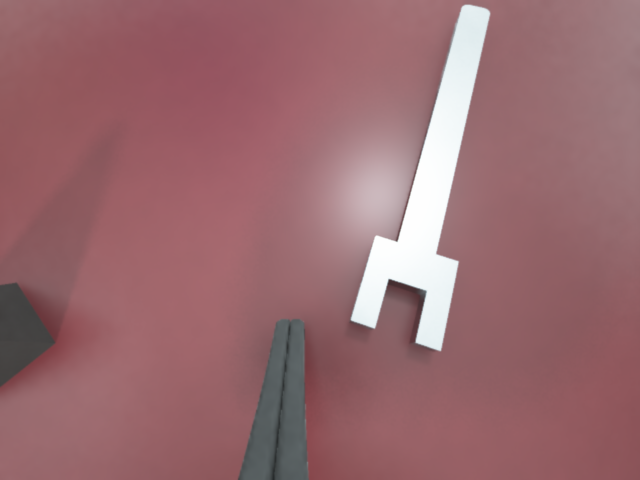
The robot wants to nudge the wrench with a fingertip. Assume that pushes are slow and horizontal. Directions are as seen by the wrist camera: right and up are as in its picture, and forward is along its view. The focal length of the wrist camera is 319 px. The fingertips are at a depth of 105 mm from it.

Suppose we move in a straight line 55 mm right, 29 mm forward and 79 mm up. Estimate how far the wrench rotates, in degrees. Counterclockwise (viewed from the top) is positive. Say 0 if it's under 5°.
0

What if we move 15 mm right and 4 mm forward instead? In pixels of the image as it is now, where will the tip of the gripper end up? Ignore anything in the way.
[334, 321]

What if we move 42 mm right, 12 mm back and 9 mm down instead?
[433, 366]
